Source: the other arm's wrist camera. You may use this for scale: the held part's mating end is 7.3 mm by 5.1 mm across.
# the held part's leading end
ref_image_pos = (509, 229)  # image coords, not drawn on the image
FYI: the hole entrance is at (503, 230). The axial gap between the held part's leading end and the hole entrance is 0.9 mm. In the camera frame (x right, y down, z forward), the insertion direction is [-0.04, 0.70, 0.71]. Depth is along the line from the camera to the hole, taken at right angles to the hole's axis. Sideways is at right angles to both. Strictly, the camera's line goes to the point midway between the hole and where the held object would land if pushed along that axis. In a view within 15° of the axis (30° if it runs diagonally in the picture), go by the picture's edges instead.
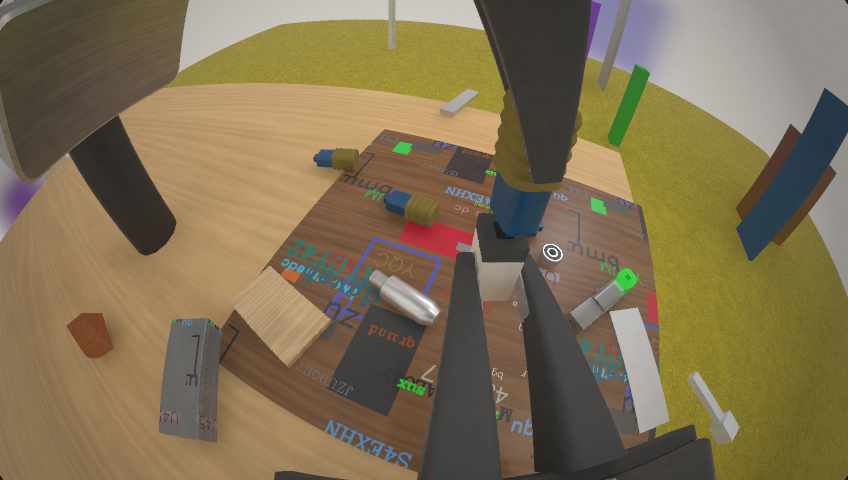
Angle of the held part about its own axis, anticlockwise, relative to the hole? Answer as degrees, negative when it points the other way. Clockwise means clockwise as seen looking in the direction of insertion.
9.3
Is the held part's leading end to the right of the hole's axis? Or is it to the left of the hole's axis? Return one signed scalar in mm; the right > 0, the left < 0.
1.8
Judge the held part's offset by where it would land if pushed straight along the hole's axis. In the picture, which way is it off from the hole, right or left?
right
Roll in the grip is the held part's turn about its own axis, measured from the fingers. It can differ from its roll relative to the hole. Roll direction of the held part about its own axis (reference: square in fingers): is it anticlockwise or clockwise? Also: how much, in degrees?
anticlockwise, 16.4 deg
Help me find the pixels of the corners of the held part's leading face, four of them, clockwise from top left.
(499, 222), (512, 221), (520, 235), (506, 237)
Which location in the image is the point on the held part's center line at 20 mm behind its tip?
(523, 180)
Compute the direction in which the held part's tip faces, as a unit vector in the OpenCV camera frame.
[-0.04, 0.70, 0.71]
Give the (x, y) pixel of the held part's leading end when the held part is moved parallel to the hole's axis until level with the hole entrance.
(508, 231)
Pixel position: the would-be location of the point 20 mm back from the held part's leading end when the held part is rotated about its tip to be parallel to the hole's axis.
(523, 180)
